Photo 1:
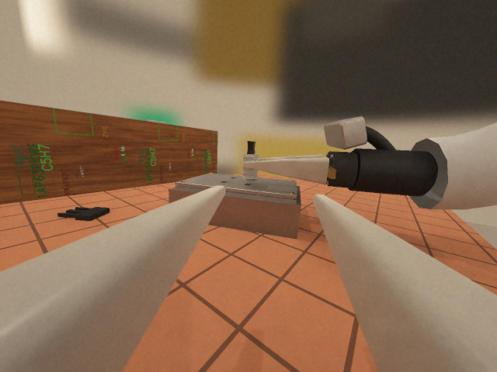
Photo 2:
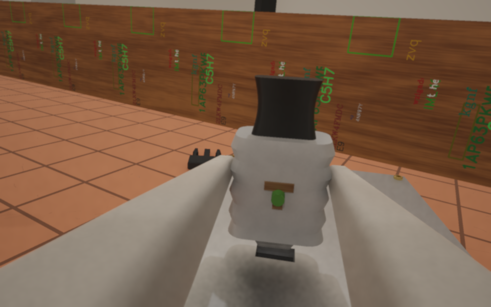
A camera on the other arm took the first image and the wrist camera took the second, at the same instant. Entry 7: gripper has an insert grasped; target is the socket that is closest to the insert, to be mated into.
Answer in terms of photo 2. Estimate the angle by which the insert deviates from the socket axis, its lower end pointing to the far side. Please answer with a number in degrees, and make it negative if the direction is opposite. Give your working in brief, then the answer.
If it were straight, the insert would be seen about 56° from end-on
It's seen about 57° from end-on
Its top leans 57 - 56 = 1° to the far side, so its lower end points to the near side
So: -1
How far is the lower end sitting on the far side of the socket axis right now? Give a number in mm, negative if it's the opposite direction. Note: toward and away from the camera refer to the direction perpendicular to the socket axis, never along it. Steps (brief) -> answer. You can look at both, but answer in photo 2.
Photo 2: lower end at (274, 242), socket at (275, 252)
Photo 1: lower end at (250, 180), socket at (248, 184)
Let g be the gap along the axis, d the offset away from photo 2's camera, and s the offset to the right in photo 2
s ≈ -0.8 mm
In photo 2 it looks 3.0 mm out along the axis: 0.82 g + 0.57 d = 3.0
In photo 1 it looks 2.5 mm across the axis (right is positive): -0.96 d + 0.26 s = 2.5
Solving: g = 5.6 mm, d = -2.8 mm
So: -2.8
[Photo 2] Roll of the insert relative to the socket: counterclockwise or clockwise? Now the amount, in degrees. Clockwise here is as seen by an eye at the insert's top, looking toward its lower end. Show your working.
Across its lower end, its midline runs from (258, 241) to (289, 244)
Matched to the socket, that would run from (258, 241) to (289, 244)
So it's rolled about 0°
So: 0°
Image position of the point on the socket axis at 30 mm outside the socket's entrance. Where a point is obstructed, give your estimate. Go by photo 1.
(249, 163)
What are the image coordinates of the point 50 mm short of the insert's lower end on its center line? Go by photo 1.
(251, 144)
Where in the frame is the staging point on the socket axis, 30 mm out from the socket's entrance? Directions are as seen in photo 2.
(285, 172)
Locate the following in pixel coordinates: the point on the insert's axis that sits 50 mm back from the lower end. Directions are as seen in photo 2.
(287, 91)
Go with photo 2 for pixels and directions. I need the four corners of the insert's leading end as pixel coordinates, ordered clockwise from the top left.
(259, 236), (289, 239), (289, 249), (258, 245)
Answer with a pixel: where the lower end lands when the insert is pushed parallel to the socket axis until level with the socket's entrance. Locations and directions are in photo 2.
(272, 256)
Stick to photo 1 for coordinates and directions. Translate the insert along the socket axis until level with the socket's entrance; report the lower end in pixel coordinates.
(249, 184)
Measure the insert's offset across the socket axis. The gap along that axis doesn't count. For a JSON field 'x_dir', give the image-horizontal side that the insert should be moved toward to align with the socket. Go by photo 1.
left
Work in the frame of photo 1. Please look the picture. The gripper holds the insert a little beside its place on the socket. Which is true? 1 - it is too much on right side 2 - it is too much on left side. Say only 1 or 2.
1
